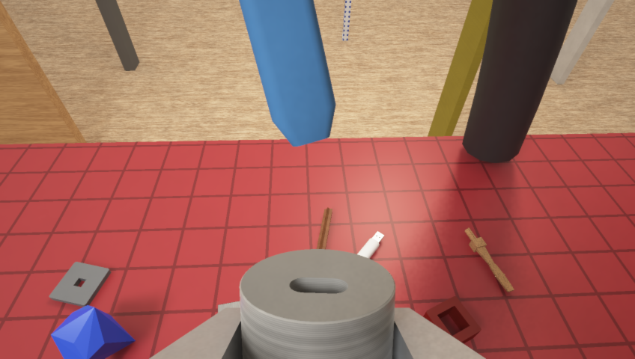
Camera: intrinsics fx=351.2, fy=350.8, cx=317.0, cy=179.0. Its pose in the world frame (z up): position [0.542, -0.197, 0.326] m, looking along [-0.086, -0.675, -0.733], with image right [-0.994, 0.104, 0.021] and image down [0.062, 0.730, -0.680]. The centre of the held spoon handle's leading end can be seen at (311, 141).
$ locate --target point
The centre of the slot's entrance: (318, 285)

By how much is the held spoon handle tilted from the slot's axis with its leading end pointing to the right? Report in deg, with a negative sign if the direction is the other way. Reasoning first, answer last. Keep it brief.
Leading end at (311, 141)
10 mm back along its center line: (293, 66)
If it were straight, that would be at (311, 65)
The difference has a component of 17.7 px to the left
At about 7.69 px/mm, that's 17.7 / 7.69 = 2.3 mm
Its back end leans asin(2.3 / 10) = 13° that way, so its leading end points to the right
=> 13

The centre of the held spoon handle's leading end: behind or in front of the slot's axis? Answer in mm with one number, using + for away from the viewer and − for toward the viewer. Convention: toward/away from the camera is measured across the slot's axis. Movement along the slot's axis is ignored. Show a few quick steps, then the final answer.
Leading end at (311, 141), slot at (318, 285)
Gap along the axis ≈ 28.0 mm
Pushed straight in, it lands at (311, 325)
Its miss has a component of 40.2 px toward the viewer
Scale that way ≈ 3.15 px/mm
Offset = 40.2 / 3.15 = 12.8 mm
=> -12.8

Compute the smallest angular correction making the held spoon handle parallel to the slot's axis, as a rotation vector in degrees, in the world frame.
[6, -11, -8]

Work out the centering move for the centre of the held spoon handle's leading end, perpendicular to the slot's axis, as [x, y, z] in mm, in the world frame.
[-2.3, -10.1, -7.5]

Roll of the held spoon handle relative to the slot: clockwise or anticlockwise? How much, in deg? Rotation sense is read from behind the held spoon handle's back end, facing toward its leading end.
Anticlockwise, 17 degrees

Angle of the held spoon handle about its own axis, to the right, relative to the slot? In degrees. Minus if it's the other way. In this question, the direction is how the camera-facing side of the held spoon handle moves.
17

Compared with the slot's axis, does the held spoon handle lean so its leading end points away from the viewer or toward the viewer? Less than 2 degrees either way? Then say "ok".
Away

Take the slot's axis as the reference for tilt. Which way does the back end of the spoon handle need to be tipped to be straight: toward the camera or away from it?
The back end needs to be tipped away from the camera.

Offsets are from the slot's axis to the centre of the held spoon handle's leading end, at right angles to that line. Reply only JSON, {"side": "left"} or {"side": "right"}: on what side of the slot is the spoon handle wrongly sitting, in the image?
{"side": "left"}

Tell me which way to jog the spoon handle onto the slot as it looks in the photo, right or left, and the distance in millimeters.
Right, 1.2 millimeters

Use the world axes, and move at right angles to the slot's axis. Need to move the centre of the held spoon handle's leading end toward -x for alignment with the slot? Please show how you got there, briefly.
Move to the right ≈ 1.2 mm, along [-0.99, 0.10, 0.02]
Move away from the viewer ≈ 12.8 mm, along [-0.09, -0.80, -0.59]
x: 1.2 × -0.99 + 12.8 × -0.09 = -2.3 mm
=> Yes

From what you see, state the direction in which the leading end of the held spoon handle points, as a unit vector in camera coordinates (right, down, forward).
[0.23, 0.93, 0.30]

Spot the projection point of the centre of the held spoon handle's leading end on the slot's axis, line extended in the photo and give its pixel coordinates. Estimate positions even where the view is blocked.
(318, 135)

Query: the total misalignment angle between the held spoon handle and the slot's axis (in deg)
15 degrees
